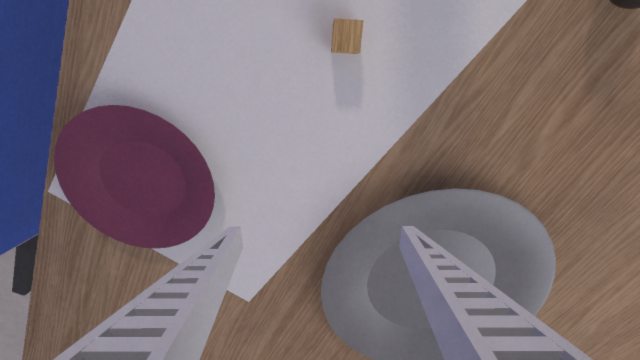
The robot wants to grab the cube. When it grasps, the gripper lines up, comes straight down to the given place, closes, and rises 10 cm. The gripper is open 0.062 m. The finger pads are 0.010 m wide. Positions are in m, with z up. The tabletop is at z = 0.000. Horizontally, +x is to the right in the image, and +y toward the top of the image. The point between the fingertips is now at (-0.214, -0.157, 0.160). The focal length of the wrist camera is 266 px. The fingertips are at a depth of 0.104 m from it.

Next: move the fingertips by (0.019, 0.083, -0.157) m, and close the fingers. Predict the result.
It's held firmly, and lifts cleanly.

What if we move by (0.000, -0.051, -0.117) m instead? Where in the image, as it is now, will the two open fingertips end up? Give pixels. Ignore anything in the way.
(285, 208) and (356, 208)

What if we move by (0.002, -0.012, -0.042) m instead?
(269, 210) and (381, 210)
